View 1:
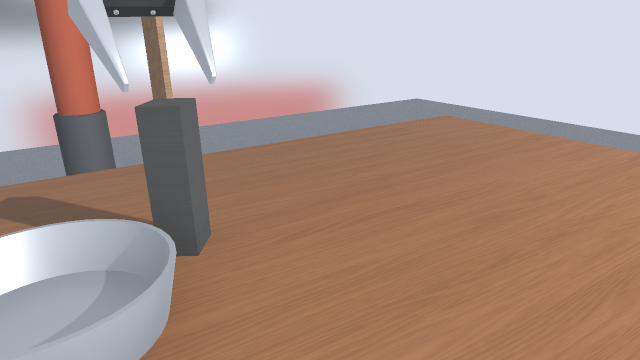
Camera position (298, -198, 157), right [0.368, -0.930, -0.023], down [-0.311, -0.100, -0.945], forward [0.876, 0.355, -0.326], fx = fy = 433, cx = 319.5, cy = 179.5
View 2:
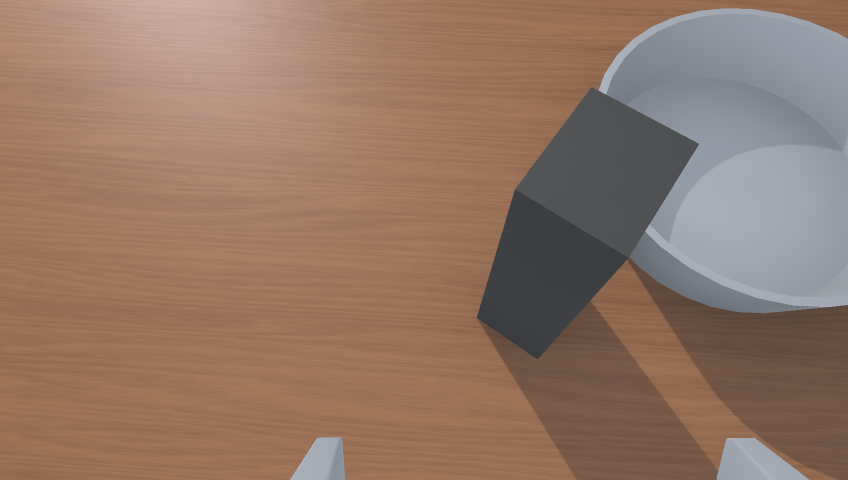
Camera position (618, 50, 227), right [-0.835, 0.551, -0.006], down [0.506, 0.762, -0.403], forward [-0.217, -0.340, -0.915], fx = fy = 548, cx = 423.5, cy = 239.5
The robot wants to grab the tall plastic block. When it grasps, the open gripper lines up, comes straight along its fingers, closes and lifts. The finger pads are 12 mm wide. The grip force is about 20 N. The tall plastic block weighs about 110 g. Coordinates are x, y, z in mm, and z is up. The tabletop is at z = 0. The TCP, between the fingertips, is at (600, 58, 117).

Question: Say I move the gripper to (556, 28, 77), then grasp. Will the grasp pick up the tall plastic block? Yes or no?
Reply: No
